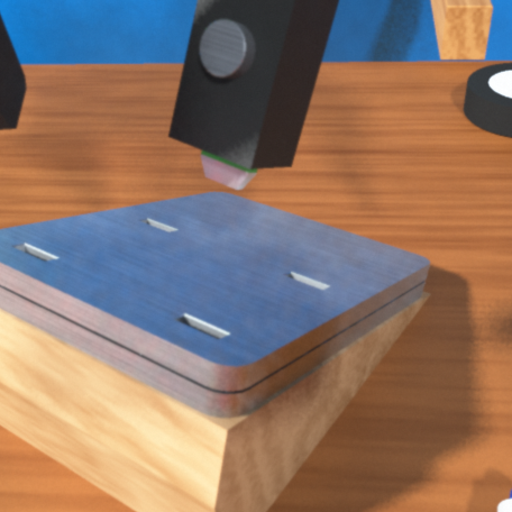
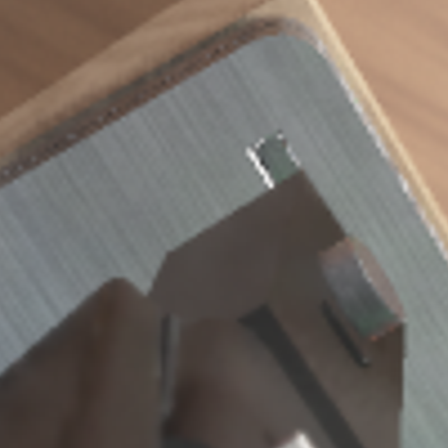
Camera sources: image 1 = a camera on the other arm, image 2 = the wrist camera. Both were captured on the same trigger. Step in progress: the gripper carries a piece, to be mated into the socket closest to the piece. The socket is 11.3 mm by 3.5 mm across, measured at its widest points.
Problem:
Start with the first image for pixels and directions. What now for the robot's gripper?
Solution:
Tilt the piece's rear end 6 deg left, pivoting on its tip. Twist it 3 deg clockwise, as seen from its rear end. Shift the piece 0.6 mm left and 1.4 mm toward the camera. Then slide it straight in.
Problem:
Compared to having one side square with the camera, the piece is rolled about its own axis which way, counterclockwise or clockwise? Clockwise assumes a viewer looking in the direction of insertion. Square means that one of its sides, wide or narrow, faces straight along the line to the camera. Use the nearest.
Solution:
clockwise
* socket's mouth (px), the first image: (200, 326)
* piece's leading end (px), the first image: (223, 183)
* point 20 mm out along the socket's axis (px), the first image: (213, 232)
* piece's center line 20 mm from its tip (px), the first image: (250, 75)
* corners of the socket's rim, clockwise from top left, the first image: (174, 318), (184, 314), (228, 333), (218, 338)
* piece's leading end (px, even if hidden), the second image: (290, 272)
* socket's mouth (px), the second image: (290, 184)
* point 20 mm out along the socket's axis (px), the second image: (298, 235)
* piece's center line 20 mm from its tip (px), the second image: (275, 331)
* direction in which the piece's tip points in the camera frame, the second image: [0.02, -0.22, 0.98]
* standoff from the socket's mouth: 29.4 mm
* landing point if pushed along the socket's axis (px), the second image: (280, 193)
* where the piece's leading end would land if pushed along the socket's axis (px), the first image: (204, 323)
